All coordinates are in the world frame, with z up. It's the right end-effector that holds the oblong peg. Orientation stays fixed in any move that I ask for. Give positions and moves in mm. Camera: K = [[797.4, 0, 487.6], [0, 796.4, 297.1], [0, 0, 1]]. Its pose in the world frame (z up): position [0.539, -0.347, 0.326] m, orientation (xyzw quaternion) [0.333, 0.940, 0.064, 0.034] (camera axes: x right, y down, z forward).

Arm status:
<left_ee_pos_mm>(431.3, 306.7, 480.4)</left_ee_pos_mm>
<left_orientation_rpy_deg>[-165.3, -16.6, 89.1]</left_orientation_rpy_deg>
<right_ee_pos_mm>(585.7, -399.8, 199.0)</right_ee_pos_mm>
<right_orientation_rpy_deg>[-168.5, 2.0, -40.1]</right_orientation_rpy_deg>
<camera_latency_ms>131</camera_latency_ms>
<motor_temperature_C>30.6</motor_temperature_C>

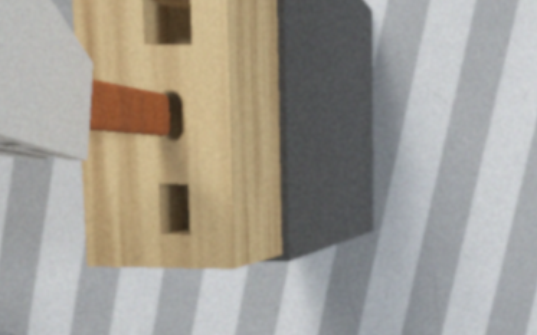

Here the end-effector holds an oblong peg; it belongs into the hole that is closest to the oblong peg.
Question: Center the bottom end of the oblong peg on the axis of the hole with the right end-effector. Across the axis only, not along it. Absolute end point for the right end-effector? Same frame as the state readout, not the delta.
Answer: (584.7, -398.7, 199.0)

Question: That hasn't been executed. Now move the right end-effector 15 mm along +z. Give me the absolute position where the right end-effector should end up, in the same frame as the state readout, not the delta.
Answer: (585.7, -399.8, 214.0)
